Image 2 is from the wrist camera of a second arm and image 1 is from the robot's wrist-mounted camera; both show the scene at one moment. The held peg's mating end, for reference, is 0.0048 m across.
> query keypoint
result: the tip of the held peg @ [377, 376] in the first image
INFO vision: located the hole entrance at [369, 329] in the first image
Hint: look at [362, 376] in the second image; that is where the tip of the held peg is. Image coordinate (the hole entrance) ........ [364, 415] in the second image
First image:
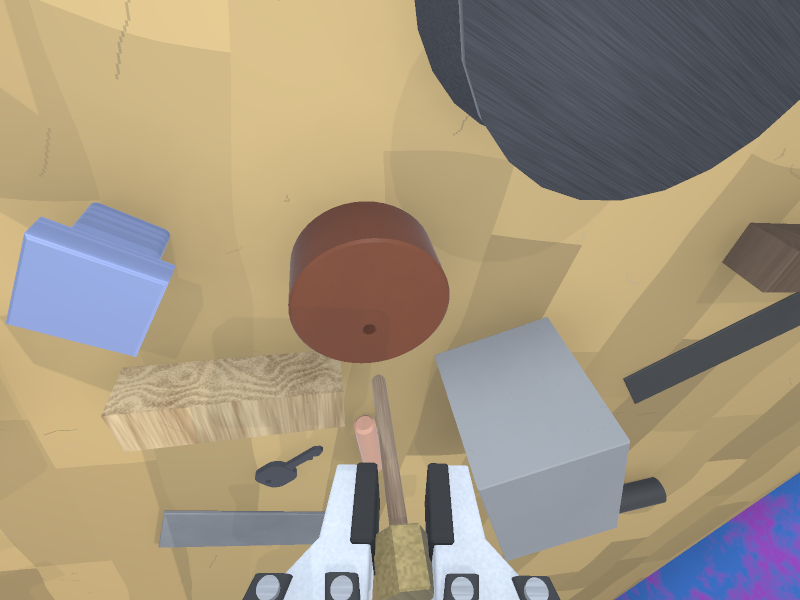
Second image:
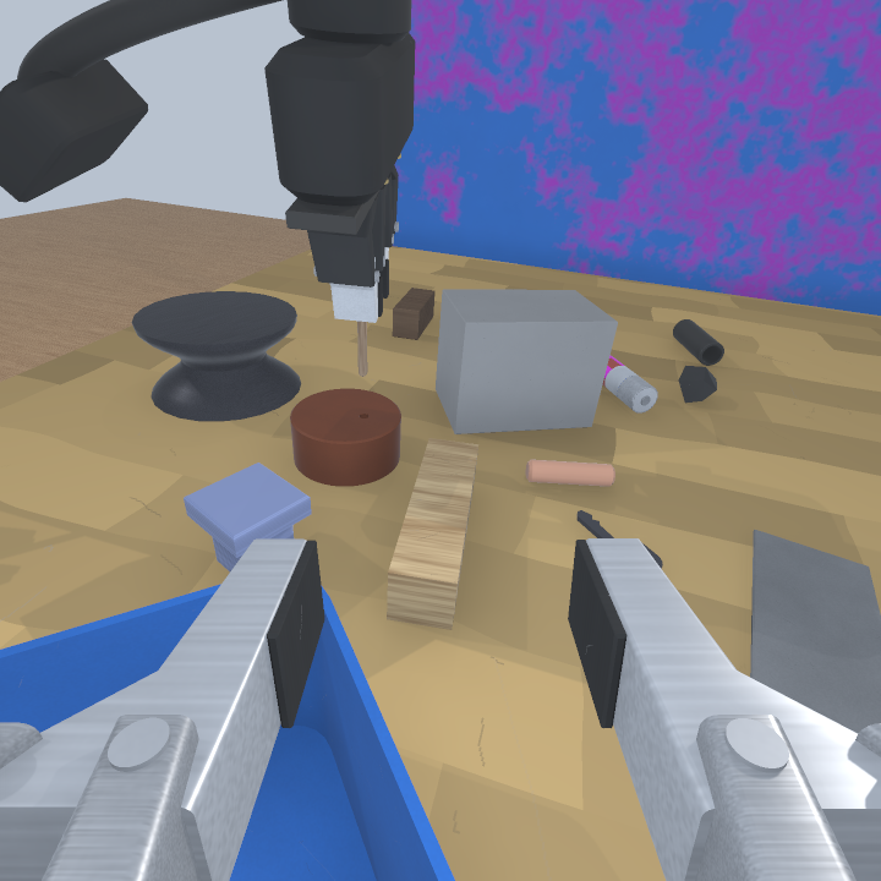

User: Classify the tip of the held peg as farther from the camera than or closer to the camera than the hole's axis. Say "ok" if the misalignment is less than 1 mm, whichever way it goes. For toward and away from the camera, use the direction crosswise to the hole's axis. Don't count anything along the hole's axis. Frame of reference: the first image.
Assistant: ok
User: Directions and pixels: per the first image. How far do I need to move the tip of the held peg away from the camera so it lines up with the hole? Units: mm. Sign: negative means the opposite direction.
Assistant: 1
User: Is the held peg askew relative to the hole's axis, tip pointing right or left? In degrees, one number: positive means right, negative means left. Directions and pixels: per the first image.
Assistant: 1.5
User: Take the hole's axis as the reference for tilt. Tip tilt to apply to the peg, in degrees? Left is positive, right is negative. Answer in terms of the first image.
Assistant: +1.5°
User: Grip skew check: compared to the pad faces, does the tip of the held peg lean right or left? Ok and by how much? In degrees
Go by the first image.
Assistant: 9.0° left
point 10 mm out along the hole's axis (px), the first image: [372, 348]
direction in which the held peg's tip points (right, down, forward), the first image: [-0.15, -0.63, 0.76]
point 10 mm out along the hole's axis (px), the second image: [364, 399]
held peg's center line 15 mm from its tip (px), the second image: [362, 349]
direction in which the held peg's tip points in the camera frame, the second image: [-0.07, 0.83, 0.55]
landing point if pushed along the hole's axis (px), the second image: [363, 415]
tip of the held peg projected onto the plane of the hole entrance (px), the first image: [369, 328]
